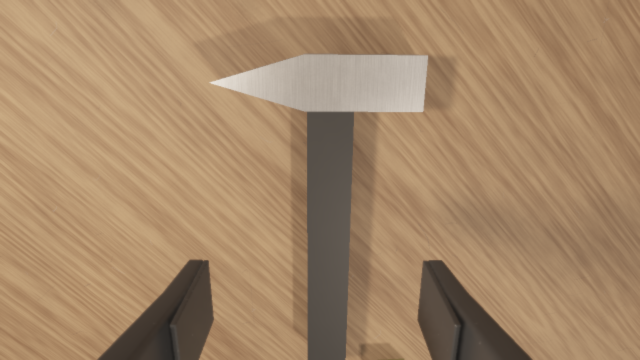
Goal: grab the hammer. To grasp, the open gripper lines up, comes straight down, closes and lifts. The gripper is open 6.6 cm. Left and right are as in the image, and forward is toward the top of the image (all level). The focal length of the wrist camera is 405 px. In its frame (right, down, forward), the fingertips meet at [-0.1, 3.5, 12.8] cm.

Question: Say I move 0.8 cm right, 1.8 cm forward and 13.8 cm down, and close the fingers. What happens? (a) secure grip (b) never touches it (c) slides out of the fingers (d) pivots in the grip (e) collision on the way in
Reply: a
